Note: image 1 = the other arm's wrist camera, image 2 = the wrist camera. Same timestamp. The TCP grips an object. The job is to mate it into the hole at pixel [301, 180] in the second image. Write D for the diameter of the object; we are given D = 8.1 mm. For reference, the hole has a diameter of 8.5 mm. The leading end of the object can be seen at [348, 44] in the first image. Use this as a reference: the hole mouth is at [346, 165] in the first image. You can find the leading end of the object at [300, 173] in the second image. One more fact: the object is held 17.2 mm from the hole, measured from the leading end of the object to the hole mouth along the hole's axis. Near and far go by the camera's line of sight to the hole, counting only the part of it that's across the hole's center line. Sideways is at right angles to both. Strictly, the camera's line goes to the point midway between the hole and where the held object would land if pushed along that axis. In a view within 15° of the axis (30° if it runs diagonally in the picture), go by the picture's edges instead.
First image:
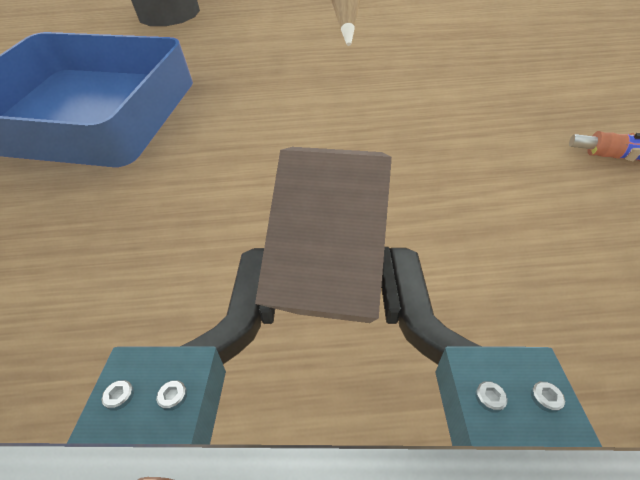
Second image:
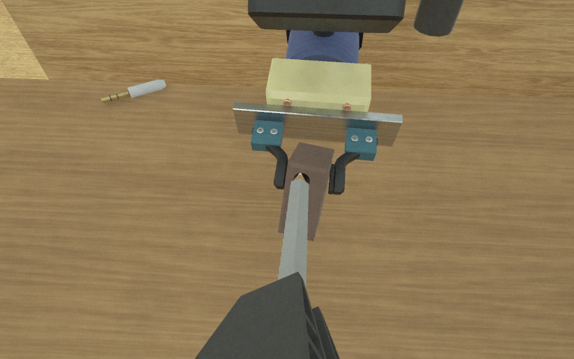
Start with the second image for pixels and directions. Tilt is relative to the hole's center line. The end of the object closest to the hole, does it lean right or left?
It leans left.

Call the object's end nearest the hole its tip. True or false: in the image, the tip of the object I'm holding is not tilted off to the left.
False

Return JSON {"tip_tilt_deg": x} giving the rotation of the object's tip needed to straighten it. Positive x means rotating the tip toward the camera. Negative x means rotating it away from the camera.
{"tip_tilt_deg": 4}

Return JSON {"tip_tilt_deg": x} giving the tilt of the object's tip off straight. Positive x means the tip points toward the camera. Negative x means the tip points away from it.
{"tip_tilt_deg": -4}

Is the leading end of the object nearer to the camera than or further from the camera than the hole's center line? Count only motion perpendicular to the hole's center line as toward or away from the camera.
nearer

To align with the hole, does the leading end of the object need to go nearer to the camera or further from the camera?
further

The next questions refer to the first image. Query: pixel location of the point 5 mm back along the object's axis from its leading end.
[347, 20]

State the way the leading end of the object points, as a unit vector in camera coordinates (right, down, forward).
[0.04, 0.98, -0.21]

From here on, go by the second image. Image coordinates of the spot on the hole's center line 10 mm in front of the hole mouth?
[297, 190]

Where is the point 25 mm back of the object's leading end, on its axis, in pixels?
[297, 202]

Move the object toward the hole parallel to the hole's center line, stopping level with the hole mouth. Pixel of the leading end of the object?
[307, 158]

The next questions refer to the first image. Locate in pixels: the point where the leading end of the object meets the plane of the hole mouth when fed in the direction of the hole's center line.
[338, 131]
